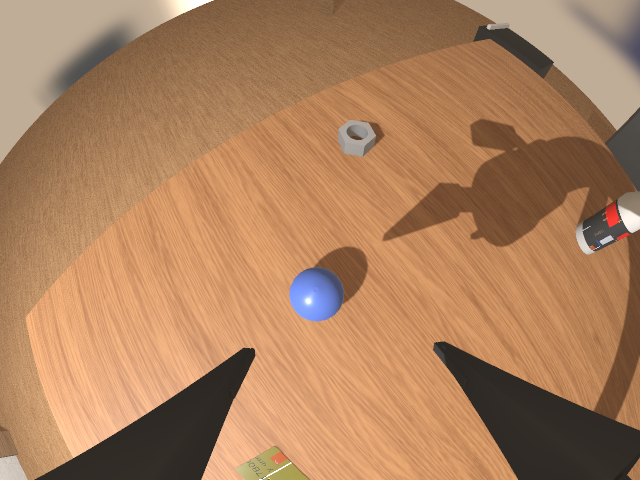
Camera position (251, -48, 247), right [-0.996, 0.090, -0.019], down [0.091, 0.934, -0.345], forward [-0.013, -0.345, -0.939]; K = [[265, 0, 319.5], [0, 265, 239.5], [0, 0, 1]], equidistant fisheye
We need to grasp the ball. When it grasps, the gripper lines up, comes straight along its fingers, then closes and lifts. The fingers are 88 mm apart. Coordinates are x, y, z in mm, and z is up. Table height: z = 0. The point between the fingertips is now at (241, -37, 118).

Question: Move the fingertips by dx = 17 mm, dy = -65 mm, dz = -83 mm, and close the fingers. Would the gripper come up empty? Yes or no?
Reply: Yes
